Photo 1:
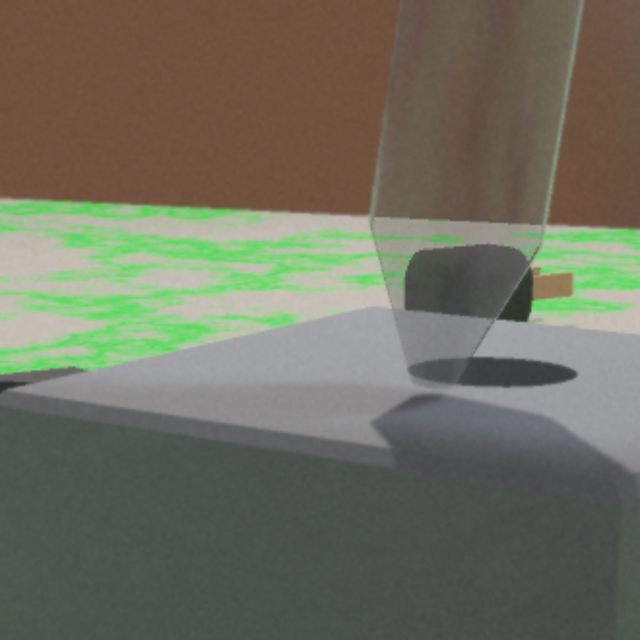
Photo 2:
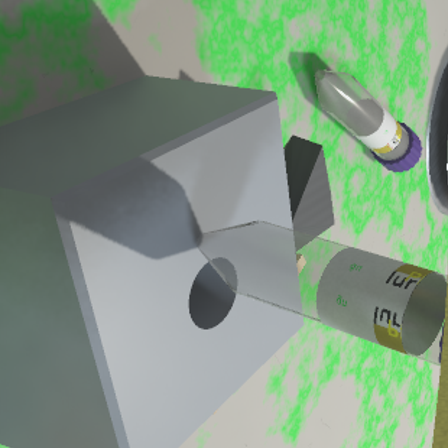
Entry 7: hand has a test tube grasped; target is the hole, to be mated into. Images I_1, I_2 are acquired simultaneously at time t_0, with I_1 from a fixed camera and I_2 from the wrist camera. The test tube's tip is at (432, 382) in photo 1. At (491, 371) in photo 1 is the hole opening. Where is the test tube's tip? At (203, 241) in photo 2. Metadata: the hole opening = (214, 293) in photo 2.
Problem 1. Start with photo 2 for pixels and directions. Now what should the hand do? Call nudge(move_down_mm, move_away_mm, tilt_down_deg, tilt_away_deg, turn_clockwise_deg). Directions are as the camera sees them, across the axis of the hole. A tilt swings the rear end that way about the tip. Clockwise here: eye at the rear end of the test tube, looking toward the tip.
nudge(12.5, 11.7, -5, 7, 0)

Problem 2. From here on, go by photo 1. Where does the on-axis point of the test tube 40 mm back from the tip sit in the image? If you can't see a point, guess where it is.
(488, 18)

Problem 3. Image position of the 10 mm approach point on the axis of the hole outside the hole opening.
(494, 286)

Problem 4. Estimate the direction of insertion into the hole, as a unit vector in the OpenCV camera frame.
[0.01, 0.98, 0.22]

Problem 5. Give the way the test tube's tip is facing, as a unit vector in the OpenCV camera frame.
[-0.10, 0.95, 0.30]

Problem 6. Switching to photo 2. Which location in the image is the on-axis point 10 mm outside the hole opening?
(245, 300)

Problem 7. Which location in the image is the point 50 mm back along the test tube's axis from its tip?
(361, 293)

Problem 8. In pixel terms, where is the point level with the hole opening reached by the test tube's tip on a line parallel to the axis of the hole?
(199, 240)

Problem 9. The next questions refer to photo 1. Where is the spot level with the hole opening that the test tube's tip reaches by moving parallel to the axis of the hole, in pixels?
(431, 395)

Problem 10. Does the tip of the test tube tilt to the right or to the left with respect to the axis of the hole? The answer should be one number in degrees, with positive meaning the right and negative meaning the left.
-7

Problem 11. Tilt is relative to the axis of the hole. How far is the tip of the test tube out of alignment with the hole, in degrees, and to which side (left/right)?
7 degrees, left
